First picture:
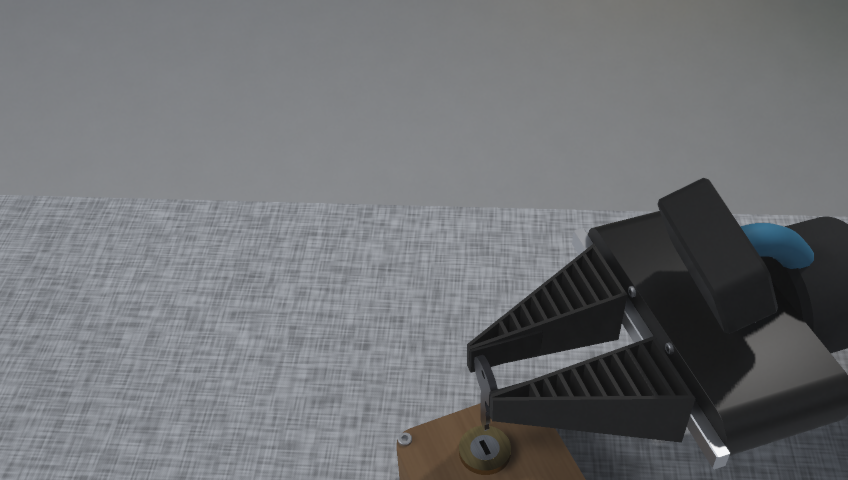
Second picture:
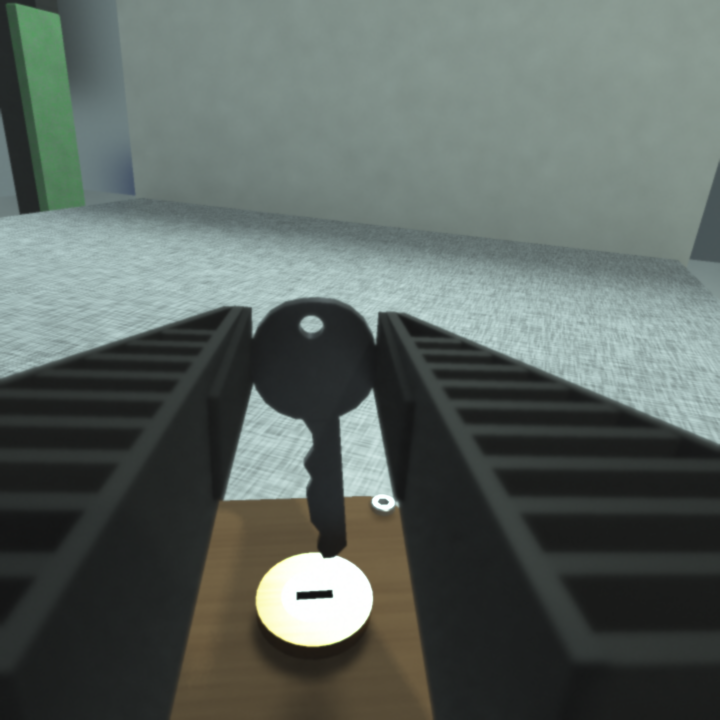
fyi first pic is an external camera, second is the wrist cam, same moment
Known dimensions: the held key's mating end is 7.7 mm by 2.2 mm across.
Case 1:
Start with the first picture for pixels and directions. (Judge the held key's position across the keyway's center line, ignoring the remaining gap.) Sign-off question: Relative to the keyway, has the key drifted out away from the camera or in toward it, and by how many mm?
Out away from the camera, 3 mm
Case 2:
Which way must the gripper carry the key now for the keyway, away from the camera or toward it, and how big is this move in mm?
Toward the camera, 3 mm.
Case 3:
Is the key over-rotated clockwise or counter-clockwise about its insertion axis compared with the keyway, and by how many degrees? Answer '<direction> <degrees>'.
clockwise 3.7
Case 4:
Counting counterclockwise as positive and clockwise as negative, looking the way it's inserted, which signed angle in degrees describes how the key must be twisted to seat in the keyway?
3.7°
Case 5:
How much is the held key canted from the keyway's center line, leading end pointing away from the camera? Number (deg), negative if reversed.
5.9
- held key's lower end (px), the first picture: [485, 428]
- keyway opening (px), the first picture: [484, 447]
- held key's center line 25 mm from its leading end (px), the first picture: [486, 401]
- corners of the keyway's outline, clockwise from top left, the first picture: [478, 441], [483, 439], [491, 453], [485, 455]
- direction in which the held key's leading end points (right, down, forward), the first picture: [0.04, 0.63, 0.78]
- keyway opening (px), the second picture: [314, 595]
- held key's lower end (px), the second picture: [328, 555]
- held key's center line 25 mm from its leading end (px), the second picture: [320, 447]
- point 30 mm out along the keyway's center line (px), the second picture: [318, 477]
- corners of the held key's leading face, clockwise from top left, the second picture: [322, 551], [334, 551], [334, 558], [322, 559]
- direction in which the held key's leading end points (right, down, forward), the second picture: [0.04, 0.93, 0.36]
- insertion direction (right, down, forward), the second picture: [-0.06, 0.92, 0.39]
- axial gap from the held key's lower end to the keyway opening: 12 mm
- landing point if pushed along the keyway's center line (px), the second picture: [326, 598]
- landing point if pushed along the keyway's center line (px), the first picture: [485, 442]
